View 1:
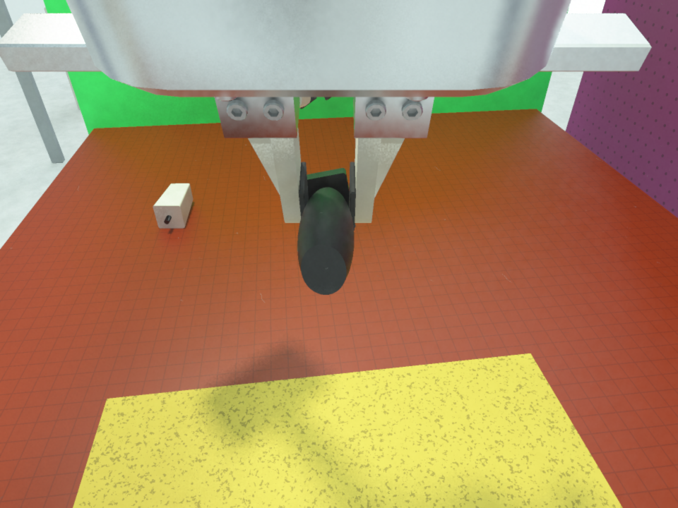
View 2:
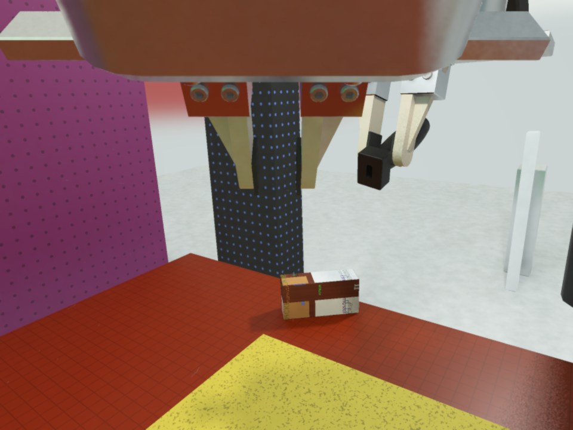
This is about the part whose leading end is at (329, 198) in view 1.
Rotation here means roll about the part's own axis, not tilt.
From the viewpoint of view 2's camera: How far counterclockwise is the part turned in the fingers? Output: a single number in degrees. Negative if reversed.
-10.7
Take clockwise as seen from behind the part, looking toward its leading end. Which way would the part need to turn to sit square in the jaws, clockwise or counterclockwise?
clockwise
